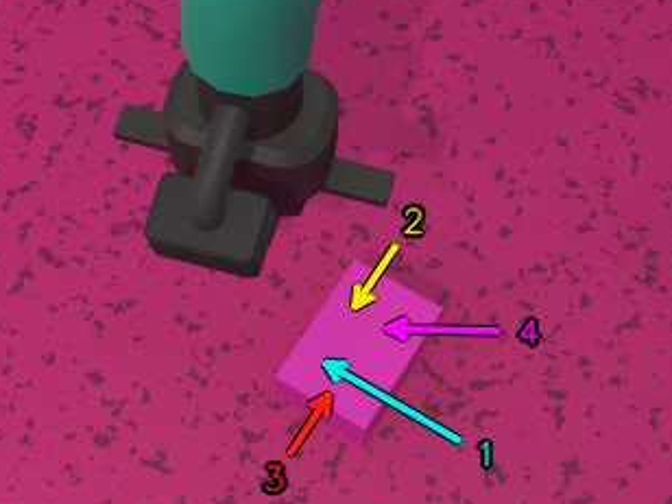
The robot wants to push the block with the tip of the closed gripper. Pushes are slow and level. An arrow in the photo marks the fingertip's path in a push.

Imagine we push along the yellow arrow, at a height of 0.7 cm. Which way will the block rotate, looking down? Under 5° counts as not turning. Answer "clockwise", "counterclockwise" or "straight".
counterclockwise
